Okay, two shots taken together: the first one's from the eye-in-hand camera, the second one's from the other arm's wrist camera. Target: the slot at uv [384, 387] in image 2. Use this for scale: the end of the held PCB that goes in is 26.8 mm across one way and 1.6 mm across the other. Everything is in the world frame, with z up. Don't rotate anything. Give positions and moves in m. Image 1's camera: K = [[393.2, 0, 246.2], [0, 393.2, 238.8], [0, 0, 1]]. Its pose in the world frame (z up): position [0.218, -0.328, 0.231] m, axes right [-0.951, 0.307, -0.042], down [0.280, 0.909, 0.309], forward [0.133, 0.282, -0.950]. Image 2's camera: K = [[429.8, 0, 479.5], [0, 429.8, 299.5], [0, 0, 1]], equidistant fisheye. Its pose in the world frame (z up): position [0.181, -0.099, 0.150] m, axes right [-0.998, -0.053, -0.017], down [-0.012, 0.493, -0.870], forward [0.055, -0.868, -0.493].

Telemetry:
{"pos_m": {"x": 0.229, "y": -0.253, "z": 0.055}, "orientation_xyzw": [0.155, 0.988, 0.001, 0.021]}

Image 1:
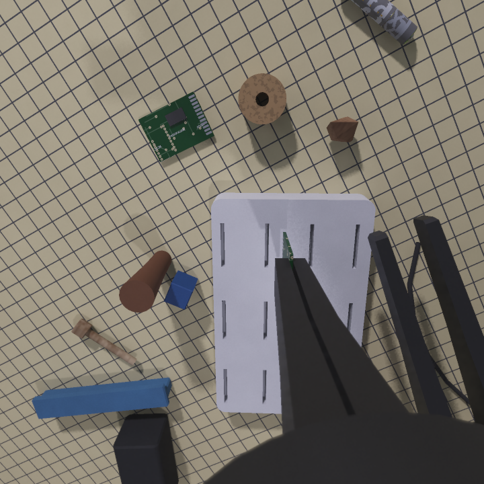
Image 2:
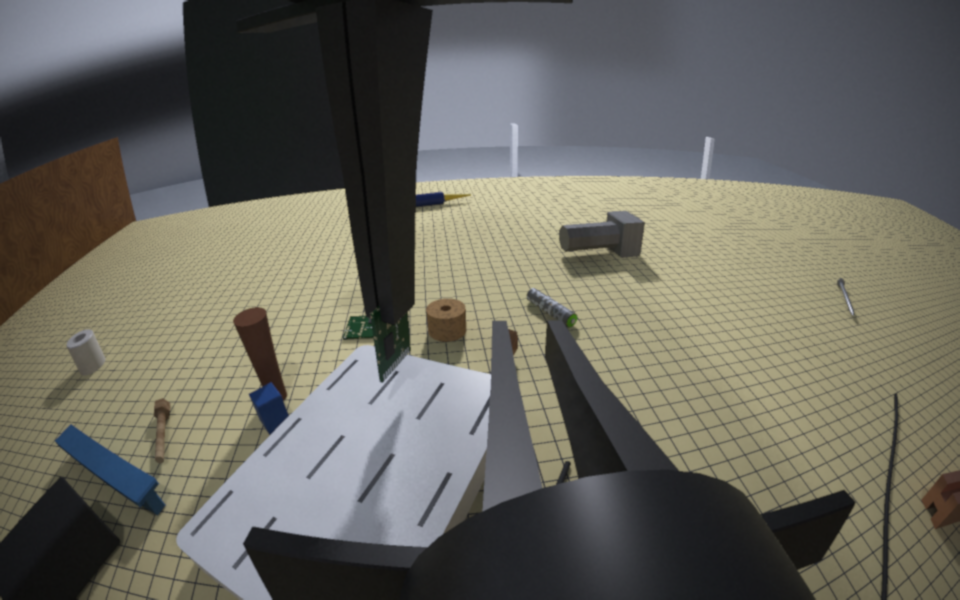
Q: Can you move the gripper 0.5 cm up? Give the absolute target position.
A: {"x": 0.229, "y": -0.253, "z": 0.060}
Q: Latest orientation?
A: [0.155, 0.988, 0.001, 0.021]
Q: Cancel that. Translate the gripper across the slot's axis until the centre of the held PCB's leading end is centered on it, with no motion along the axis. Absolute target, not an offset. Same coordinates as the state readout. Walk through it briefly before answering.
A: Now at {"x": 0.229, "y": -0.253, "z": 0.055}
Move by {"x": 0.009, "y": -0.003, "z": 0.000}
x: 0.229 + 0.009 = 0.238
y: -0.253 - 0.003 = -0.256
z: 0.055 + 0.000 = 0.055
Answer: {"x": 0.238, "y": -0.256, "z": 0.055}
